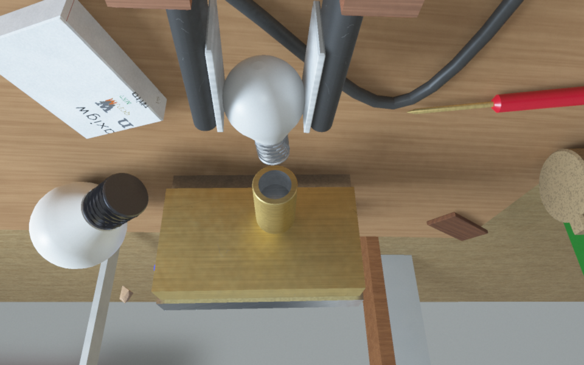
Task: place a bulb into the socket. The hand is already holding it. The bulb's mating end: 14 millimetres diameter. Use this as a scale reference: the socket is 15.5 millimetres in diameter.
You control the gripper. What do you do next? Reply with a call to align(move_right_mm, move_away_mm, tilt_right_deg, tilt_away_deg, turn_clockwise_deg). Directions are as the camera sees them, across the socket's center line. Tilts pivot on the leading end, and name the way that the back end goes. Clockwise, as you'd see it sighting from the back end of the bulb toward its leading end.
align(0.2, -3.8, 6, -5, 0)
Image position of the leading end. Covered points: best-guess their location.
(273, 152)
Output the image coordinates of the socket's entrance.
(274, 184)
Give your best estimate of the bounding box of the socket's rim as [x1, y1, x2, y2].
[258, 170, 291, 199]
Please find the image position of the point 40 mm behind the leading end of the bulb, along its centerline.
(260, 80)
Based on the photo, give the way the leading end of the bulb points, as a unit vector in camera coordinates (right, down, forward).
[0.08, 0.56, 0.83]
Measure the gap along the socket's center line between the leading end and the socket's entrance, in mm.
21 mm
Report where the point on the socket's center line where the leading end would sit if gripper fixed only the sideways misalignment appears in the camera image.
(274, 160)
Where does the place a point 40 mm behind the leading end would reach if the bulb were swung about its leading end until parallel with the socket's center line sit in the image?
(272, 87)
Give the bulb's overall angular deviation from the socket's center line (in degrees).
8°
